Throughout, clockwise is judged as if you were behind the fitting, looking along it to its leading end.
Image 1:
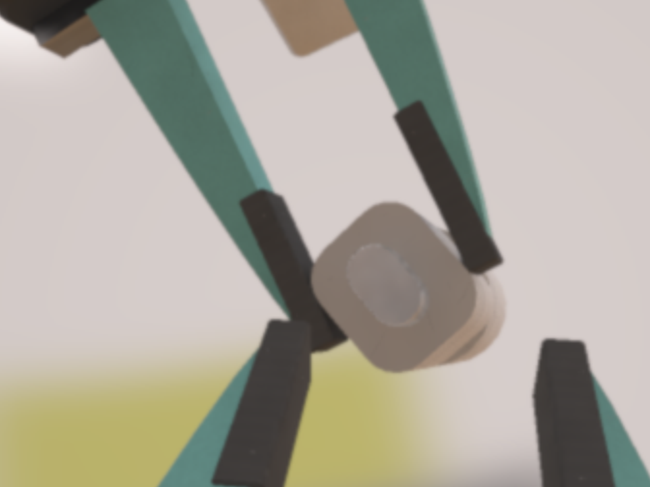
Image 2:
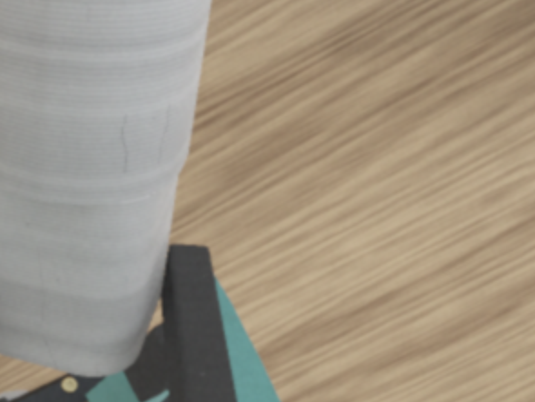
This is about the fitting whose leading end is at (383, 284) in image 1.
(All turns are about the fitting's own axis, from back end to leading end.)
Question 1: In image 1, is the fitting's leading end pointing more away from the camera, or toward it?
Toward
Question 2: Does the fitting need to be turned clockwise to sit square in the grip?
No
